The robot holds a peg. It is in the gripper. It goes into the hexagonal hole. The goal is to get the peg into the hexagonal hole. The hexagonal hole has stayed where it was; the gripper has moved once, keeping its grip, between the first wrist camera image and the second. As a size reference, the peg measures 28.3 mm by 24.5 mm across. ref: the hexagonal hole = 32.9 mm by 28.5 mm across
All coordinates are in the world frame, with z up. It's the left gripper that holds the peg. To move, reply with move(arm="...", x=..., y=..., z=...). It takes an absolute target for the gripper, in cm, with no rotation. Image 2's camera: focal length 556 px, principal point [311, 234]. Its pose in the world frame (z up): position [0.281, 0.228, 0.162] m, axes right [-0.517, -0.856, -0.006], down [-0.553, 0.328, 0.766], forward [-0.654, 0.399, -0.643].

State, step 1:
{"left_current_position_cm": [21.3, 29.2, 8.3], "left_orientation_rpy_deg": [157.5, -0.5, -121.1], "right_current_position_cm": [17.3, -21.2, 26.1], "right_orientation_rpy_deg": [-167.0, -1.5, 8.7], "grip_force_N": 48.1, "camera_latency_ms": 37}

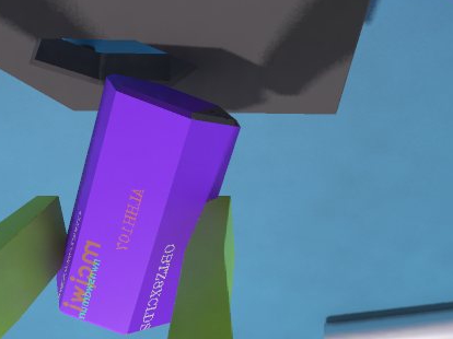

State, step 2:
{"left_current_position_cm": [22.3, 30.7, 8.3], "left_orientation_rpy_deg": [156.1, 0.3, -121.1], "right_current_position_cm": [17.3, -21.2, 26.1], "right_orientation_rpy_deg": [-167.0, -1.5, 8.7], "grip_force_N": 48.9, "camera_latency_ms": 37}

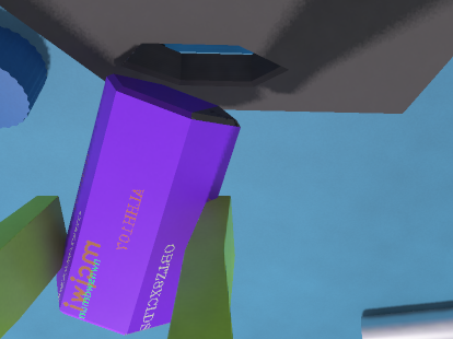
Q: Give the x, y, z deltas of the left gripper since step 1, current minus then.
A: [1.0, 1.5, 0.0]
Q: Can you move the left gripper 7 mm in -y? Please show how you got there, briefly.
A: Now at [22.3, 30.7, 8.3]
Move by [0.0, -0.7, 0.0]
x: 22.3 + 0.0 = 22.3
y: 30.7 - 0.7 = 30.0
z: 8.3 + 0.0 = 8.3
=> move(arm="left", x=22.3, y=30.0, z=8.3)
